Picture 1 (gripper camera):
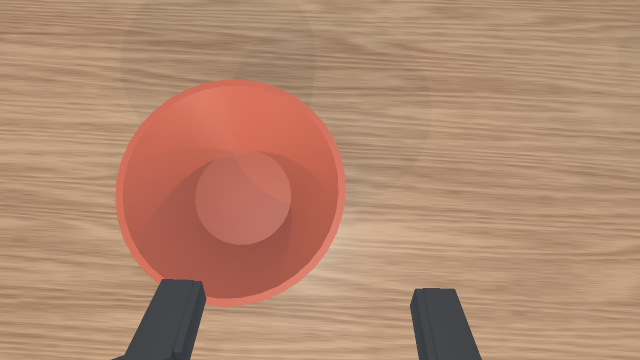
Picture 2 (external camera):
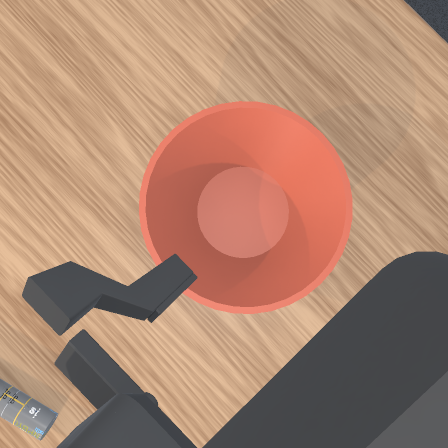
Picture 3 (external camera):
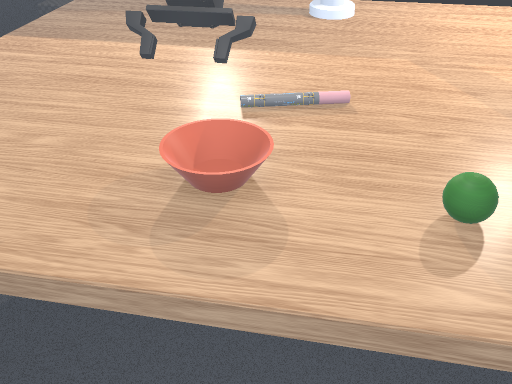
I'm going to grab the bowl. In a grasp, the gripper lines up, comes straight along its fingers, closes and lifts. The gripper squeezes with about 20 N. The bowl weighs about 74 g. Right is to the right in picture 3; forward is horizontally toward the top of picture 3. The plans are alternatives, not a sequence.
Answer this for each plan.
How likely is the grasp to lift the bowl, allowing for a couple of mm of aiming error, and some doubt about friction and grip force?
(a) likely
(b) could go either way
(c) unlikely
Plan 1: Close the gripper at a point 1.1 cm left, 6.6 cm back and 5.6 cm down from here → c
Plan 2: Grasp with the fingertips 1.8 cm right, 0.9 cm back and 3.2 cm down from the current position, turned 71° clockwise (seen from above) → c
